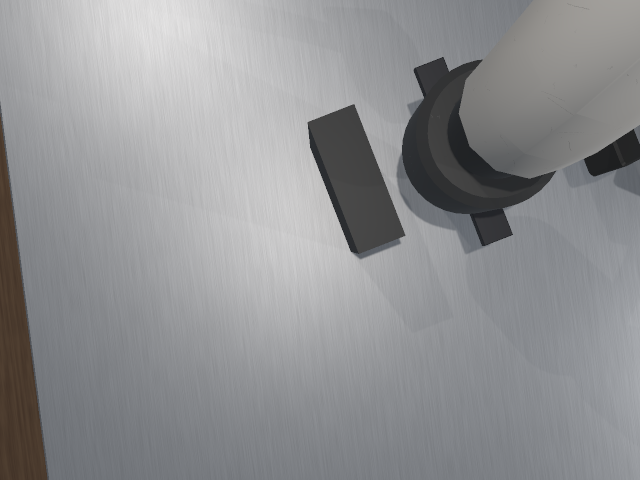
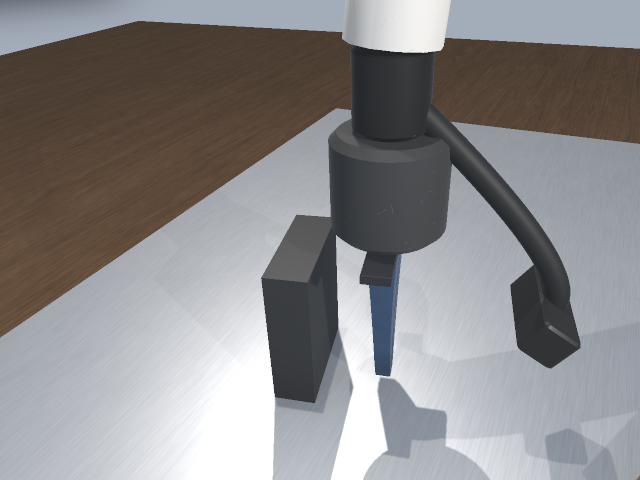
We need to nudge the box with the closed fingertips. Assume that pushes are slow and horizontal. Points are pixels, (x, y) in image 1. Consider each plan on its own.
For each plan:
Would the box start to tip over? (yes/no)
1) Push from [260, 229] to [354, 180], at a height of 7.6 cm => yes
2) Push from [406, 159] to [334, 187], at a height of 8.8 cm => yes
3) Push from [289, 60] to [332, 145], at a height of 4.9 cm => no
